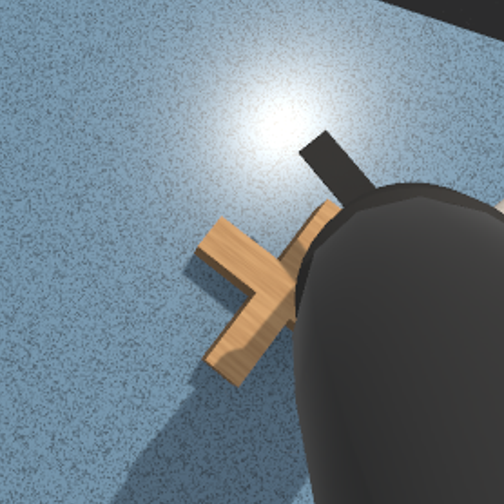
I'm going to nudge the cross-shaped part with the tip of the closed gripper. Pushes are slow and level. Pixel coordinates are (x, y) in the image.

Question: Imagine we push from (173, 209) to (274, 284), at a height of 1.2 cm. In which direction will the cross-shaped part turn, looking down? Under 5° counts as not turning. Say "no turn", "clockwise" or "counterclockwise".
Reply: no turn
